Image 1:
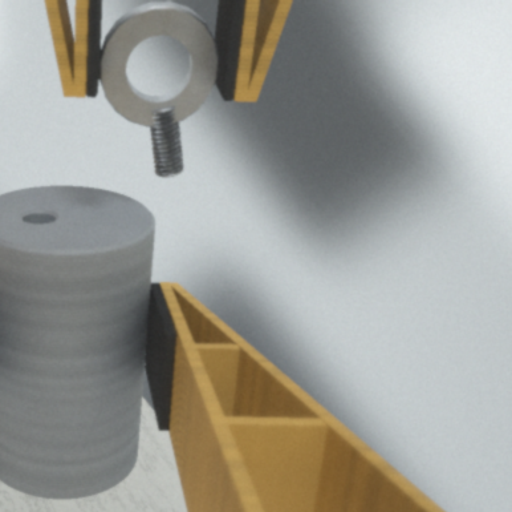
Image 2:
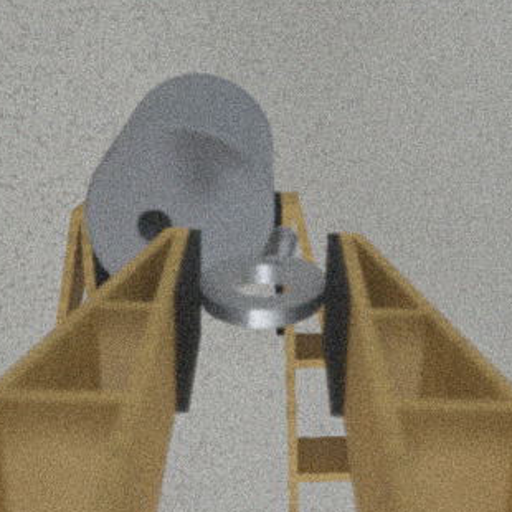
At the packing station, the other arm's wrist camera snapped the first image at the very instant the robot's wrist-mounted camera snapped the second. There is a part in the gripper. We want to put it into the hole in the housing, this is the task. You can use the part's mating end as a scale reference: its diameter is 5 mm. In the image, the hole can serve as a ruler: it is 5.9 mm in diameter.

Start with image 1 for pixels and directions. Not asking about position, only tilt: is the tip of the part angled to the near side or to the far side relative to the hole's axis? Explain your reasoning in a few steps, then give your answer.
If it were straight, the part would be seen about 72° from end-on
It's seen about 66° from end-on
Its rear end leans 72 - 66 = 6° to the near side, so its tip points to the far side
Final answer: far side

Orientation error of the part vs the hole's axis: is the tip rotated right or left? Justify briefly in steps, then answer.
Tip at (169, 171)
20 mm back along its center line: (156, 50)
If it were straight, that would be at (180, 45)
The difference has a component of 24.2 px left
At about 6.55 px/mm, that's 24.2 / 6.55 = 3.7 mm
Its rear end leans asin(3.7 / 20) = 11° that way, so its tip points right
Final answer: right
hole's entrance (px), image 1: (39, 216)
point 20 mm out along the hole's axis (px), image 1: (38, 98)
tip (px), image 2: (284, 239)
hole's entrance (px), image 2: (153, 227)
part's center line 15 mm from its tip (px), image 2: (266, 281)
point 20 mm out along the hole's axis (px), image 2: (138, 268)
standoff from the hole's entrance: 8.3 mm
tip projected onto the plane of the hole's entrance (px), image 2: (283, 223)
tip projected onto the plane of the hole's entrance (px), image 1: (165, 218)

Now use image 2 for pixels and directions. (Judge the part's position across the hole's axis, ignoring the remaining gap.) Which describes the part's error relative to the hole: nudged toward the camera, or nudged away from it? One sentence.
It's nudged toward the camera.

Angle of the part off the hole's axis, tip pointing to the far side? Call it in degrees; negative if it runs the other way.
-8

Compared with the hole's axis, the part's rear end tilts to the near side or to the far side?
far side
